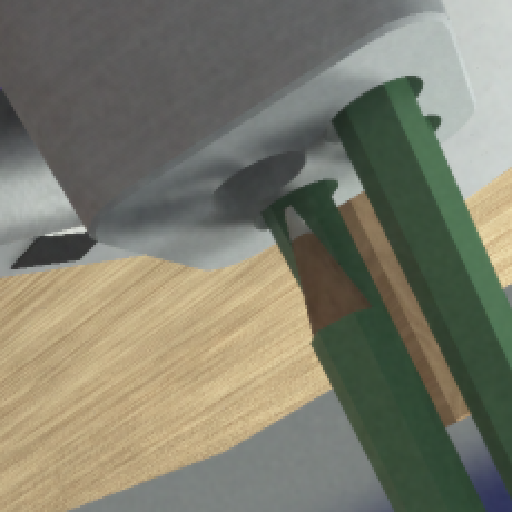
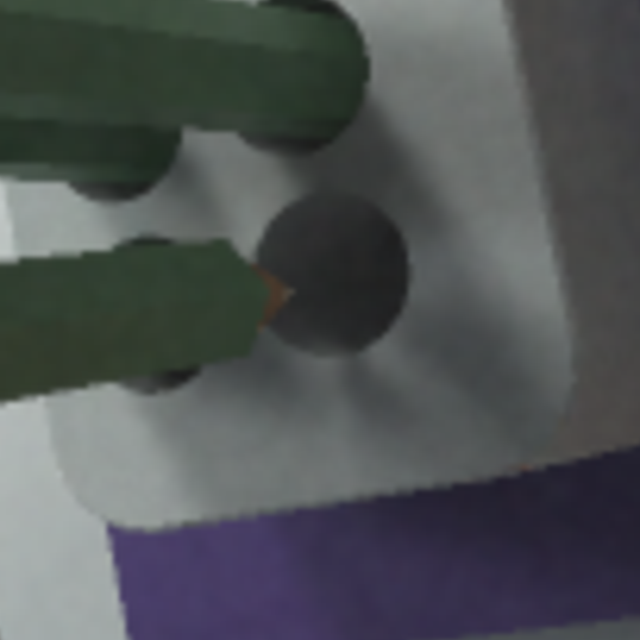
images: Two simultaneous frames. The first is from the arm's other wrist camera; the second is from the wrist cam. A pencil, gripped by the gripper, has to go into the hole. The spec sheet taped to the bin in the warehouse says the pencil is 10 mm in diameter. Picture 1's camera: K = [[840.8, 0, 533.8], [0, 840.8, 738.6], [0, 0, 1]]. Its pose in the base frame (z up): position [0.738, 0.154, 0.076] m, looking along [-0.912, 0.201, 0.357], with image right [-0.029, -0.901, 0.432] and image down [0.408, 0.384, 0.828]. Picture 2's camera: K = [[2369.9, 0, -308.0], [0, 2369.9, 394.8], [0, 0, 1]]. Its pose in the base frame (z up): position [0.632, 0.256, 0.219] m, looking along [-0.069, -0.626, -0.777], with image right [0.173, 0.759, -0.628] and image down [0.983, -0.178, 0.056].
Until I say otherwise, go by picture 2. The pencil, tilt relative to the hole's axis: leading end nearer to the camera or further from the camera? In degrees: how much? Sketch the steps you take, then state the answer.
If it were straight, the pencil would be seen about 25° from end-on
It's seen about 24° from end-on
Its tail end leans 25 - 24 = 1° nearer to the camera, so its leading end points further from the camera
Answer: further, 1 degree
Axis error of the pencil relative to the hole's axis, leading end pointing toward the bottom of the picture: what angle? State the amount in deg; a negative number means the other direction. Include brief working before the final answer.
Leading end at (285, 291)
30 mm back along its center line: (104, 318)
If it were straight, that would be at (94, 301)
The difference has a component of 17.5 px toward the bottom of the picture
At about 14.72 px/mm, that's 17.5 / 14.72 = 1.2 mm
Its tail end leans asin(1.2 / 30) = 2° that way, so its leading end points toward the top of the picture
Answer: -2
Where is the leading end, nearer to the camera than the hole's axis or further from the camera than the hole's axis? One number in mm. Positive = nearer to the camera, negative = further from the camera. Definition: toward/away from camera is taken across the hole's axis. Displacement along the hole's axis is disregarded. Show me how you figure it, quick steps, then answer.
Picture 2: leading end at (285, 291), hole at (329, 274)
Picture 1: leading end at (288, 208), hole at (258, 182)
Let g be the gap along the axis, d the offset away from picture 2's camera, and s the offset downward in picture 2
s ≈ 1.2 mm
In picture 2 it looks 3.3 mm out along the axis: 0.4 g + 0.91 d - 0.01 s = 3.3
In picture 1 it looks 3.6 mm out along the axis: 0.96 g - 0.01 d - 0.27 s = 3.6
Solving: g = 4.1 mm, d = 1.8 mm
Answer: -1.8
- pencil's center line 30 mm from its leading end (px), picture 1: (403, 446)
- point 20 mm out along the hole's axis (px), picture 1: (342, 346)
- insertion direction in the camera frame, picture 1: [-0.43, -0.83, -0.36]
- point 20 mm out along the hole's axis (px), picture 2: (213, 278)
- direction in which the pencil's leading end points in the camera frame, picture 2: [0.61, -0.09, 0.79]
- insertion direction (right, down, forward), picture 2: [0.63, -0.06, 0.78]
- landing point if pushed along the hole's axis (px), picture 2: (308, 290)
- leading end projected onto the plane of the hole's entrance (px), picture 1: (269, 172)
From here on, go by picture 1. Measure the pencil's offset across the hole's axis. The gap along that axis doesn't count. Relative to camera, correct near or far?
Far
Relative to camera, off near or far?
Near
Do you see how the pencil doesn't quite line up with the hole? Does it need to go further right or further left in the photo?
It needs to go further left.
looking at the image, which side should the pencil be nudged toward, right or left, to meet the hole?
left
